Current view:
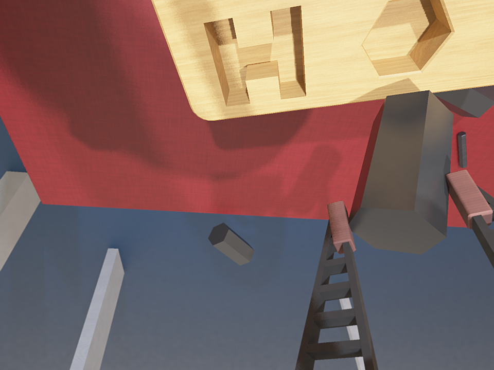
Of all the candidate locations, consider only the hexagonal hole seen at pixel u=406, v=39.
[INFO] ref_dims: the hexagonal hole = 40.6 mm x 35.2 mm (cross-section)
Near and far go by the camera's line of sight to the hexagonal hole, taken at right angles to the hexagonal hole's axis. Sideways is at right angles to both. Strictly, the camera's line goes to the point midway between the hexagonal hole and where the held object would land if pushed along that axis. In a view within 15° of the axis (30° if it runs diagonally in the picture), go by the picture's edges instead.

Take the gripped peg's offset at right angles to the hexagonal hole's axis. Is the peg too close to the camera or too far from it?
Too far
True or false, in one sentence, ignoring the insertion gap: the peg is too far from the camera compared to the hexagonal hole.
True, it is too far from the camera.
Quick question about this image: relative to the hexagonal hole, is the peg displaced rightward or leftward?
It's displaced leftward.
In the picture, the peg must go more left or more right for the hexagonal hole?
More right
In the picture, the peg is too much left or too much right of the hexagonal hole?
Too much left
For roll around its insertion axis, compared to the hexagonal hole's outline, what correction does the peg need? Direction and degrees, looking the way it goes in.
Clockwise 16°
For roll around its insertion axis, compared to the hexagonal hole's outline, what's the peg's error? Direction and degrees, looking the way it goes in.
Counterclockwise 16°
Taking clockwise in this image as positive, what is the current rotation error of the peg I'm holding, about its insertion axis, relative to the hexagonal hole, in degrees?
-16°
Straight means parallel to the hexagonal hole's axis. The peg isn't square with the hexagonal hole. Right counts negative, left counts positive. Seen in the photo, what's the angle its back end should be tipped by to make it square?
-21°
